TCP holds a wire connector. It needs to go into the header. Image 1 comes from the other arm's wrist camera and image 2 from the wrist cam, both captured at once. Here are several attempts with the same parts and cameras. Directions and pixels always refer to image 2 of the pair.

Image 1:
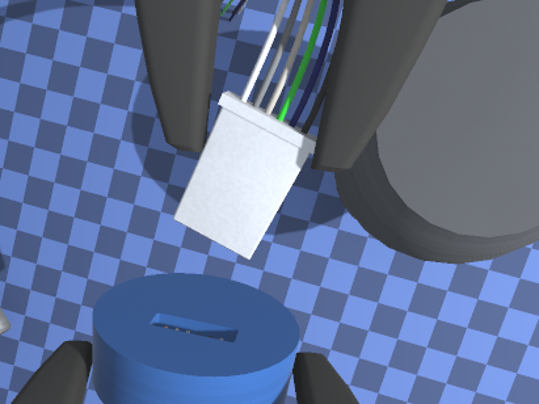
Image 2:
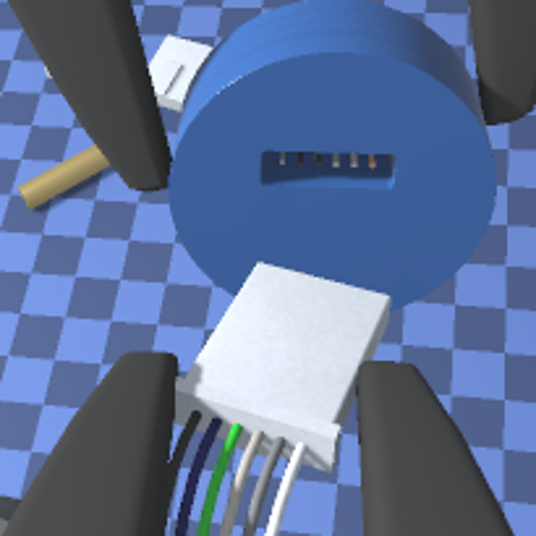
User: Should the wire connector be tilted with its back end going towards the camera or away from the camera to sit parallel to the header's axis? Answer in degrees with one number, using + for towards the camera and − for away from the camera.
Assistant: -3

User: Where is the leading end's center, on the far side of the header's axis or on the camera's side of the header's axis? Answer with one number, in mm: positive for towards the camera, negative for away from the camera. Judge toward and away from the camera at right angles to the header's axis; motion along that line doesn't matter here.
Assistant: -6.3

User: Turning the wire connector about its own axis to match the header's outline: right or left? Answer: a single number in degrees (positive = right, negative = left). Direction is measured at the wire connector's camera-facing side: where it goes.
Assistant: 0

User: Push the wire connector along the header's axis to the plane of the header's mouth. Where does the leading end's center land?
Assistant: (320, 207)

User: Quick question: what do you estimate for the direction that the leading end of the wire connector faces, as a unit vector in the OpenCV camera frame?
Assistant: [0.38, -0.58, 0.72]

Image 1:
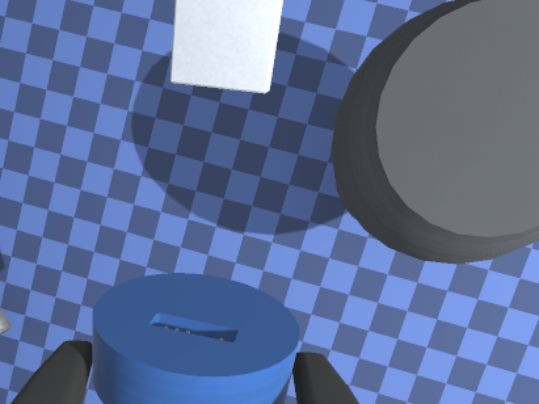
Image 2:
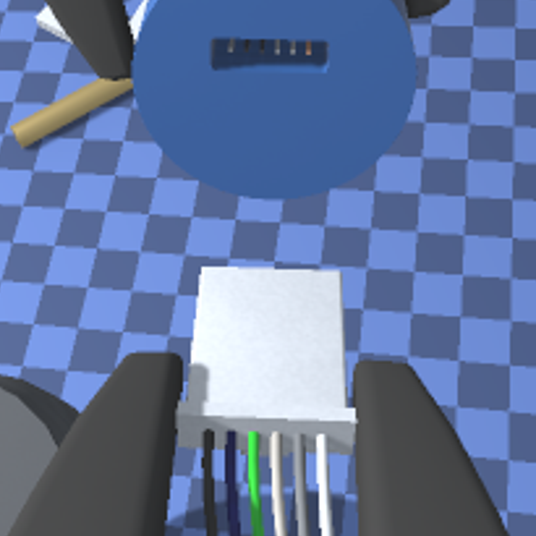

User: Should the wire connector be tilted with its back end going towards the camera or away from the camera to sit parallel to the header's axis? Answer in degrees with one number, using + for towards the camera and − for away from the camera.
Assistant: 0

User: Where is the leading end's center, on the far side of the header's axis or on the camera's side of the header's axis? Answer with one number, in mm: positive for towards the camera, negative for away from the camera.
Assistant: -7.4

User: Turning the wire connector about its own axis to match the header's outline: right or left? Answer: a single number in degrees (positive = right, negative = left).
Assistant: 0

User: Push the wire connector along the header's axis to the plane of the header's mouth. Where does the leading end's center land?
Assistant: (278, 96)

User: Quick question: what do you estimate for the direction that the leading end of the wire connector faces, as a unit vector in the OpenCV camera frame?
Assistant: [0.05, -0.66, 0.75]
